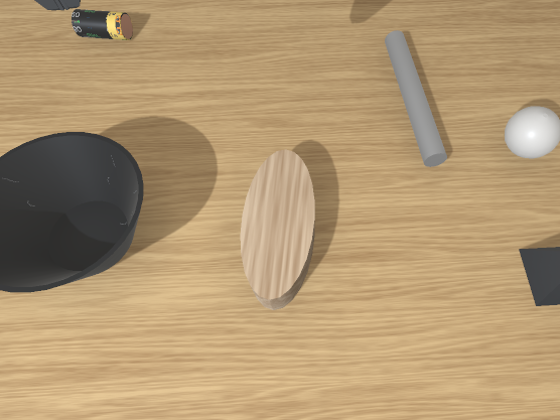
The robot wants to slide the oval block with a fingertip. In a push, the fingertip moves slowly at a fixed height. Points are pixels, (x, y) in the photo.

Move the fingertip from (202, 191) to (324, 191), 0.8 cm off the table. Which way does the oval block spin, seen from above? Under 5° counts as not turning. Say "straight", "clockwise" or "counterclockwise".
clockwise
